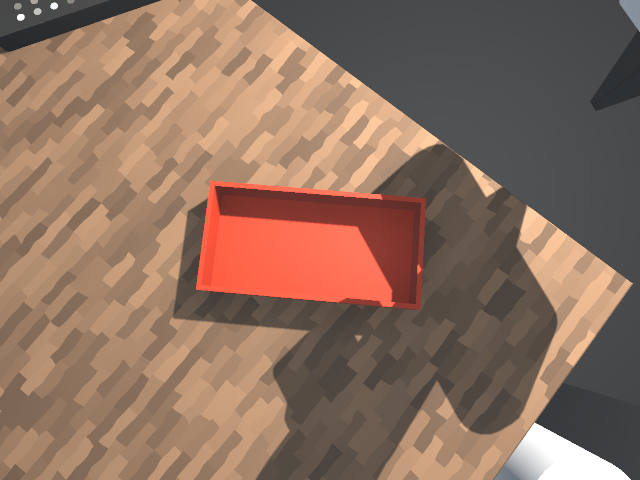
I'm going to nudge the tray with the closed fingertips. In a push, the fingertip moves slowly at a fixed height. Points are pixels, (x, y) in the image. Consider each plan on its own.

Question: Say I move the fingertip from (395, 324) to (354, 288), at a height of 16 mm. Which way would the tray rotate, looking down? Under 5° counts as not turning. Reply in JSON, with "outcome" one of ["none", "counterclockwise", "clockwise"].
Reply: {"outcome": "counterclockwise"}

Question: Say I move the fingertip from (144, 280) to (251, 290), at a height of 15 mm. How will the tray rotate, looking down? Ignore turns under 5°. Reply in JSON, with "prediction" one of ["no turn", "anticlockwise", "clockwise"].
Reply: {"prediction": "anticlockwise"}

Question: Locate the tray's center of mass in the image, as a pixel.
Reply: (313, 247)

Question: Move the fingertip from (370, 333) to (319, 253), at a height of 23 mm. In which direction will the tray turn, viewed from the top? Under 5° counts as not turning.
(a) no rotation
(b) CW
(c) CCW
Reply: c

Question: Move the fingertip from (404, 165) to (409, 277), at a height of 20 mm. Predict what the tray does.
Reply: It slides, and turns clockwise by about 30° (seen from above).

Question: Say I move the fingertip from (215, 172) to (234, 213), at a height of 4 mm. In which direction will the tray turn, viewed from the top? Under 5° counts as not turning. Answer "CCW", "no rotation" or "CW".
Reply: CCW

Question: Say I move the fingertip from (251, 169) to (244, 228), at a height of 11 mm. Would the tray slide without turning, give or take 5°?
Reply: No.

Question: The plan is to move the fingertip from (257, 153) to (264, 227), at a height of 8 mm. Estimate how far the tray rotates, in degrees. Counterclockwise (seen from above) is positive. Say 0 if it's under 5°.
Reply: 19

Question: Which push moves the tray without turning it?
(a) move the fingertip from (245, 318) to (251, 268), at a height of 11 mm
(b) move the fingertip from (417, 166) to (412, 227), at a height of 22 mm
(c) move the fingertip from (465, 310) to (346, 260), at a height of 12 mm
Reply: (c)

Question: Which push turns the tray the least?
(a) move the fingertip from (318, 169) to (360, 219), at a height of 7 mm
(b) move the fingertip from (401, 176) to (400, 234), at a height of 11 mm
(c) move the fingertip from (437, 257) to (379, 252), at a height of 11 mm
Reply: (c)
